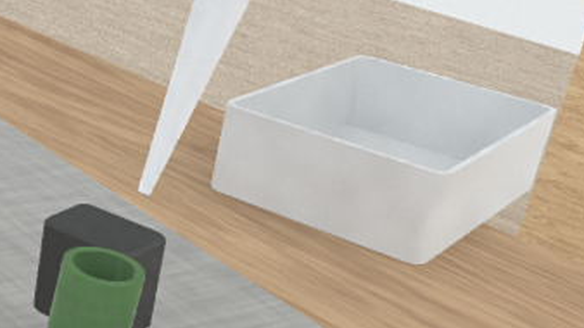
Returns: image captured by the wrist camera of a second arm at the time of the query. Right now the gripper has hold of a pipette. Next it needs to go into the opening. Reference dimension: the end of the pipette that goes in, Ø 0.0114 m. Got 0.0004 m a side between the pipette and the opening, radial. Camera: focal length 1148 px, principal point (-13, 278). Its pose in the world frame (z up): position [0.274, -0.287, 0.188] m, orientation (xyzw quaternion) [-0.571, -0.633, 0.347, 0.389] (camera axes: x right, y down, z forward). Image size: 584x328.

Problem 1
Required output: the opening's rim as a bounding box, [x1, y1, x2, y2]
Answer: [72, 250, 136, 281]
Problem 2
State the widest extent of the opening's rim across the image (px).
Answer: 65 px
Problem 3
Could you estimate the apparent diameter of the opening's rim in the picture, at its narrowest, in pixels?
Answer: 27 px
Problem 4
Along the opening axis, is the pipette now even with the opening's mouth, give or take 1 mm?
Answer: No
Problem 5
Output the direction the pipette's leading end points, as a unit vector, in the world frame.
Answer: [0.16, -0.23, -0.96]
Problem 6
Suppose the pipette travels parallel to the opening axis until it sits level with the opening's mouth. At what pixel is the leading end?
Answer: (121, 276)
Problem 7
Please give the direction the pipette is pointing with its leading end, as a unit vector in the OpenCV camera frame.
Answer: [-0.33, 0.90, 0.30]
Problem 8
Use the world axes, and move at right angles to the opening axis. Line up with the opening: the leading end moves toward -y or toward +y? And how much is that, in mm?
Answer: -y, 3.1 mm
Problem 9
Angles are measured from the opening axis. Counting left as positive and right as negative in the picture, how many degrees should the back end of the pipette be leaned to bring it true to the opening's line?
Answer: 7°
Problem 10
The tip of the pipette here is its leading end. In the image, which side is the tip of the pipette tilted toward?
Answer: Left
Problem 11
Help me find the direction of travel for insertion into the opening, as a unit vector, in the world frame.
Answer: [0.00, -0.08, -1.00]
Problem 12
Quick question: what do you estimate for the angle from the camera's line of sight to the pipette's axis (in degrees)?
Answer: 80°
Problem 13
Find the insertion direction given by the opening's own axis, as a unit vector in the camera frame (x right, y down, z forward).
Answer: [-0.18, 0.87, 0.45]
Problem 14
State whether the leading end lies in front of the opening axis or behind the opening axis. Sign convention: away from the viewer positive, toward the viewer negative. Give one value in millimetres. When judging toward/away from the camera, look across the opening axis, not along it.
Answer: -2.4
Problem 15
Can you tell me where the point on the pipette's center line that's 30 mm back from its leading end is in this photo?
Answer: (209, 29)
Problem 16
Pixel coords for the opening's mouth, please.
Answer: (104, 266)
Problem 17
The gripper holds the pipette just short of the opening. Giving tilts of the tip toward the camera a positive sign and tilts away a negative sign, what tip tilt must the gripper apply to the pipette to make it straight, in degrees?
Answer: -10°
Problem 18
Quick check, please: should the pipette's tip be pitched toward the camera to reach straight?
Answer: No
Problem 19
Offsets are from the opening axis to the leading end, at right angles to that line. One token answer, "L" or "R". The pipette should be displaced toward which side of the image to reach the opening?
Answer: L
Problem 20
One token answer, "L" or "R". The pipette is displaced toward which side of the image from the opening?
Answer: R
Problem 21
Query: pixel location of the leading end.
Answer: (144, 192)
